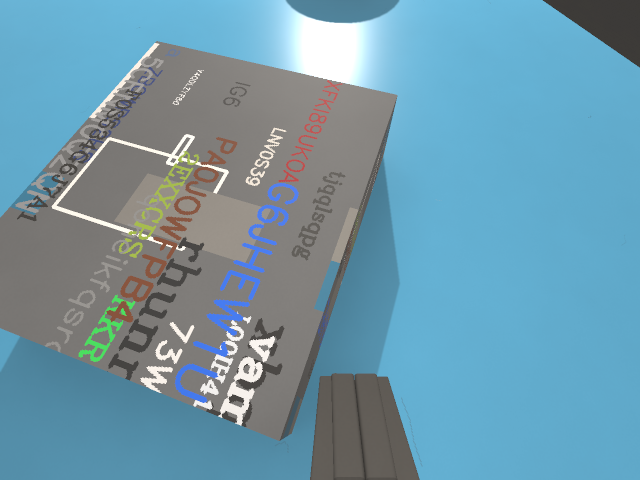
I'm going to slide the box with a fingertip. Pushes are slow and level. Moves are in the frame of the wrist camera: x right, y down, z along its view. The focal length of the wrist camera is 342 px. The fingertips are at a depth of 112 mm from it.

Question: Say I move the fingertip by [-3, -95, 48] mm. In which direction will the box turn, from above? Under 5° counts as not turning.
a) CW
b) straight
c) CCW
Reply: c
